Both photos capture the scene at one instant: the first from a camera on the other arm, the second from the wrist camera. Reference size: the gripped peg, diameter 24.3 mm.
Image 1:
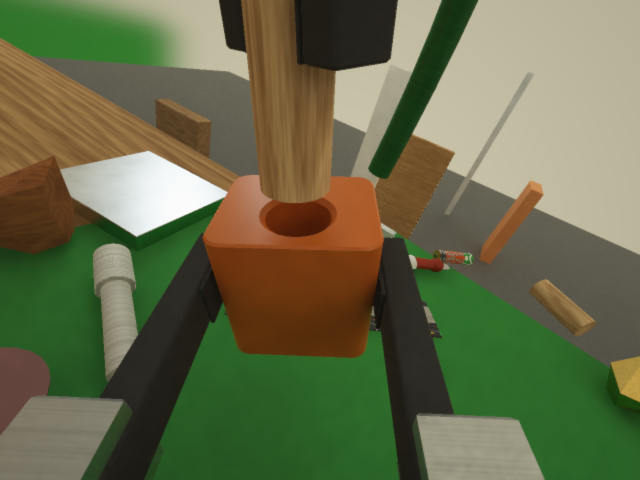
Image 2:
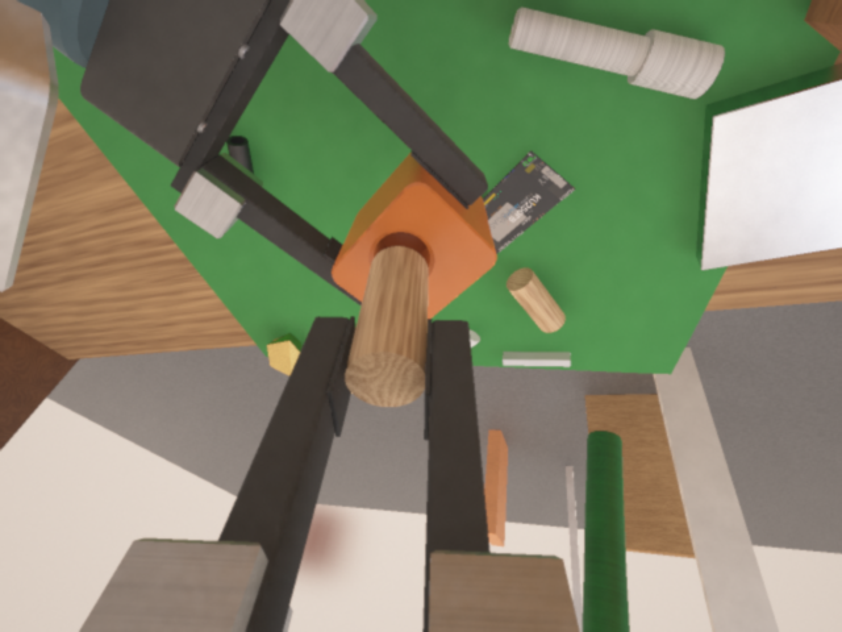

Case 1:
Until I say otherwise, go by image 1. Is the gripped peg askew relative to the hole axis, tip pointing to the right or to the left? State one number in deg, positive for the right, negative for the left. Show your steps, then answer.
Tip at (295, 186)
50 mm back along its center line: (290, 4)
If it were straight, that would be at (283, 3)
The difference has a component of 6.8 px to the right
At about 4.03 px/mm, that's 6.8 / 4.03 = 1.7 mm
Its tail end leans asin(1.7 / 50) = 2° that way, so its tip points to the left
Answer: -2
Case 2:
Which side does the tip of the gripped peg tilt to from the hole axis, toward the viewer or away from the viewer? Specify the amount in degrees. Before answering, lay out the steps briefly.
If it were straight, the gripped peg would be seen about 62° from end-on
It's seen about 64° from end-on
Its tail end leans 64 - 62 = 2° away from the viewer, so its tip points toward the viewer
Answer: toward, 2°
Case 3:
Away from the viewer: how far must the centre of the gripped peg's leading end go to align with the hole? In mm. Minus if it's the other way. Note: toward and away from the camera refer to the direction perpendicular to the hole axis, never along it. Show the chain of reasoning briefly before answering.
Image 1: tip at (295, 186), hole at (298, 213)
Image 2: tip at (399, 272), hole at (401, 260)
Let g be the gap along the axis, d the offset away from image 1's camera, and s the offset to the right in image 1
s ≈ -0.4 mm
In image 1 it looks 9.5 mm out along the axis: 0.84 g + 0.55 d = 9.5
In image 2 it looks 0.0 mm across the axis (right is positive): 0.91 d - 0.42 s = 0.0
Solving: g = 11.4 mm, d = -0.2 mm
Answer: 0.2
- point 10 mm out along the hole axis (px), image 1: (296, 189)
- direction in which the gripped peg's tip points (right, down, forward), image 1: [-0.03, 0.80, 0.60]
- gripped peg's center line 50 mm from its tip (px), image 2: (388, 356)
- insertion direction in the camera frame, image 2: [0.04, -0.59, 0.81]
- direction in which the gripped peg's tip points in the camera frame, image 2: [0.02, -0.63, 0.77]
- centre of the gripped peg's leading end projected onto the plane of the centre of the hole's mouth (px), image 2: (401, 259)
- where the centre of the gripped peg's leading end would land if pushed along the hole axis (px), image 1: (297, 213)
